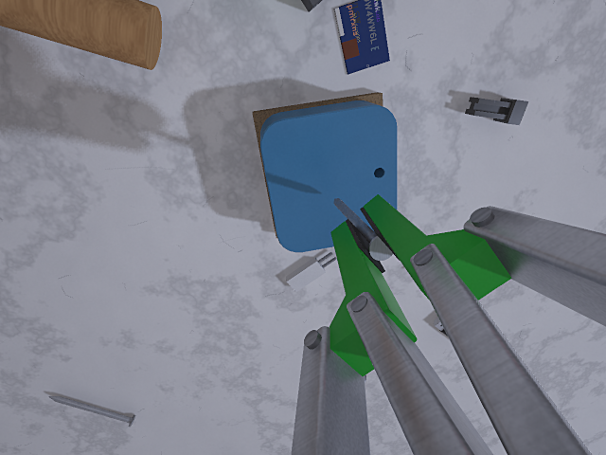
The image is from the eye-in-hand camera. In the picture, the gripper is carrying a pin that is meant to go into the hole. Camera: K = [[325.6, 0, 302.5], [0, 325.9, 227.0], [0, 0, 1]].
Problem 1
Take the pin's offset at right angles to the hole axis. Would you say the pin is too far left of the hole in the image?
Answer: Yes
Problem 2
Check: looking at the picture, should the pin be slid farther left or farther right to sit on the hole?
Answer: Farther right
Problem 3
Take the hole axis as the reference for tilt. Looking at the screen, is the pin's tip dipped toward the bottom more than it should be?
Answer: Yes
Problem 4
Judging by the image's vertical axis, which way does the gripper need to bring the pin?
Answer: Up
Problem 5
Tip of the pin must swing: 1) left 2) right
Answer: 2
